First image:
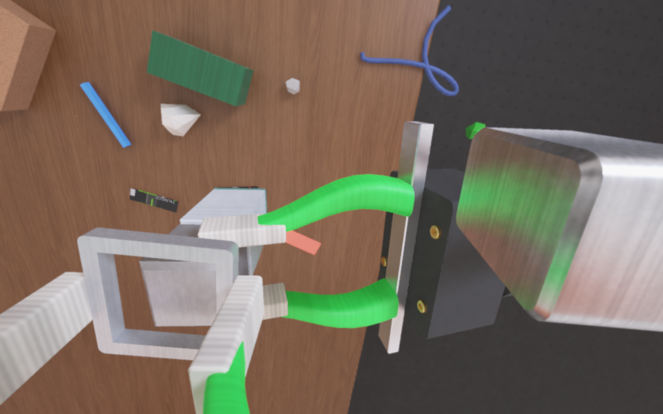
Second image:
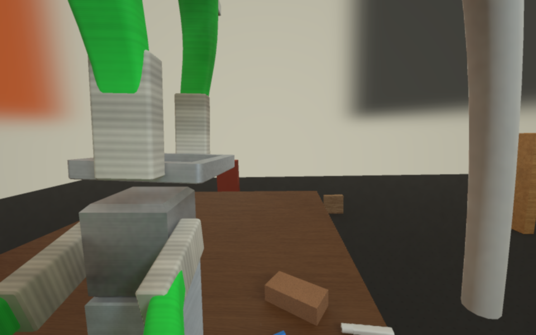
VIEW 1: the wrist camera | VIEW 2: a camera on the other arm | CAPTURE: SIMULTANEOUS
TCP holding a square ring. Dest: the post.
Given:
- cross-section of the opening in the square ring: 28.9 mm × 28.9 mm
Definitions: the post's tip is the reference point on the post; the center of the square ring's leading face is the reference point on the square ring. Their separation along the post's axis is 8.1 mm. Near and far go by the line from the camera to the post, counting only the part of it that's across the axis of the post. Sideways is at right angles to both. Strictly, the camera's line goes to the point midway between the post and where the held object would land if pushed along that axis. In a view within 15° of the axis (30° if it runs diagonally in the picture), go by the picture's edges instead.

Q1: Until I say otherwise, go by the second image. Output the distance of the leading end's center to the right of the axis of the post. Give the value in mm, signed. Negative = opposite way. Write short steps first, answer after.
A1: Leading end at (168, 171), post at (145, 194)
Gap along the axis ≈ 8.1 mm
Pushed straight on, it lands at (170, 194)
Its miss has a component of 24.4 px to the right
Scale that way ≈ 3.21 px/mm
Offset = 24.4 / 3.21 = 7.6 mm
Final answer: +7.6

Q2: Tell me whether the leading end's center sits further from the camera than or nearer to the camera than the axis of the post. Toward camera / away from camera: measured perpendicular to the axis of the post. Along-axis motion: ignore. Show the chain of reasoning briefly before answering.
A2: The second image: leading end at (168, 171), post at (145, 194)
The first image: leading end at (171, 293), post at (185, 299)
Let g be the gap along the axis, d the offset away from the second image's camera, and s the offset to the right in the second image
s ≈ 7.6 mm
In the second image it looks 6.6 mm out along the axis: 0.97 g + 0.24 d - 0.01 s = 6.6
In the first image it looks -4.1 mm across the axis (right is positive): -0.5 d - 0.87 s = -4.1
Solving: g = 8.1 mm, d = -5.0 mm
Final answer: Nearer

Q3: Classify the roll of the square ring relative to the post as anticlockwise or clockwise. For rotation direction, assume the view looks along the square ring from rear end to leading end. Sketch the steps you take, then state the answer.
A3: Across its leading end, its midline runs from (117, 170) to (222, 173)
Matched to the post, that would run from (113, 170) to (223, 172)
So it's rolled about 5° clockwise
Final answer: Clockwise

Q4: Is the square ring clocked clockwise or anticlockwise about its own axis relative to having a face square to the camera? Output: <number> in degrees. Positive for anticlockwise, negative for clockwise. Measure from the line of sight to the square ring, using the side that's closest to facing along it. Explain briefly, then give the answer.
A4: Across its leading end, its midline runs from (117, 170) to (222, 173)
Square to the camera, that would run from (102, 174) to (223, 169)
So it's rolled about 29° clockwise
Final answer: -29

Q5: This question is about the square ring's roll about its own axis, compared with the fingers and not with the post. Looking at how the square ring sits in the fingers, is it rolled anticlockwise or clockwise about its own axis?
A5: Clockwise
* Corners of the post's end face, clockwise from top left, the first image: (143, 270), (216, 270), (223, 325), (156, 326)
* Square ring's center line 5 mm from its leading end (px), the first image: (161, 305)
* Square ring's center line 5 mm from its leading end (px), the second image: (168, 157)
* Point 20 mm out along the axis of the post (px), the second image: (141, 136)
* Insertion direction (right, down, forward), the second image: [0.00, 0.99, 0.13]
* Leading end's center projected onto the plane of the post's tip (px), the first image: (184, 275)

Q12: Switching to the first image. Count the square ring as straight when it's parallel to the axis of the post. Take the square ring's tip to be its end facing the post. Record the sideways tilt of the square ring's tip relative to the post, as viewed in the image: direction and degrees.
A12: Right, 2°
